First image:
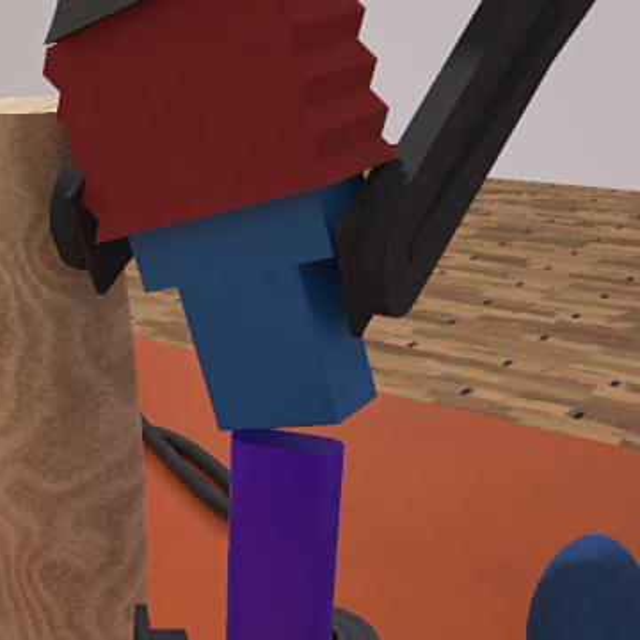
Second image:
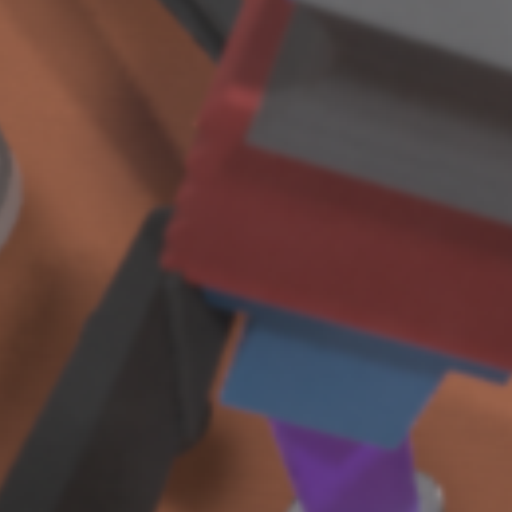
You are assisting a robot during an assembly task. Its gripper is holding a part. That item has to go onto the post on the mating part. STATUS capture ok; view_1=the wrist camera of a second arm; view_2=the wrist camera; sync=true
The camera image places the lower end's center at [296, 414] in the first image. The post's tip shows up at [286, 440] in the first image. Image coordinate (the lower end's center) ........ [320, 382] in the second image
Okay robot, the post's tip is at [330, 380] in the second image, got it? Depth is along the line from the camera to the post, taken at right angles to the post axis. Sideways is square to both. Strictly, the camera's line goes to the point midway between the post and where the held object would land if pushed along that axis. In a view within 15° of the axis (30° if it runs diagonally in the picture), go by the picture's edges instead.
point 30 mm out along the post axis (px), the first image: [296, 244]
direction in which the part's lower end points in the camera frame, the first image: [0.30, 0.93, 0.22]
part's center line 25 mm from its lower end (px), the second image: [370, 287]
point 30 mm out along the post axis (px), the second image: [301, 268]
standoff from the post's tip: 3.7 mm
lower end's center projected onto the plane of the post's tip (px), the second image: [323, 394]
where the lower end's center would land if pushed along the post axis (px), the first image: [295, 437]
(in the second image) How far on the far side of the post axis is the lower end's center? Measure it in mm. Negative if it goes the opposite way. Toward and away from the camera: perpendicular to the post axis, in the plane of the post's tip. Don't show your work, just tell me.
-1.4
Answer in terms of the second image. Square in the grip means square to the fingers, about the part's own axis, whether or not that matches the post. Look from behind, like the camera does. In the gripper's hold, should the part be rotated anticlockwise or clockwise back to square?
It should be rotated anticlockwise by 7.6 degrees.
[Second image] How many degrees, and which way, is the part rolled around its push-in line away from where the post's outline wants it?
16.5° clockwise.
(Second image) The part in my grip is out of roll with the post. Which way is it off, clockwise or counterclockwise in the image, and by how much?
Clockwise, by 16.5°.
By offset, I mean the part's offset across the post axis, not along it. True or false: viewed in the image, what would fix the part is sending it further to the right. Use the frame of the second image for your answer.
True
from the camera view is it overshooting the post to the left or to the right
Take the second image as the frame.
to the left
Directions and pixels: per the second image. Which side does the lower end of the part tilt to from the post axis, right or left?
left
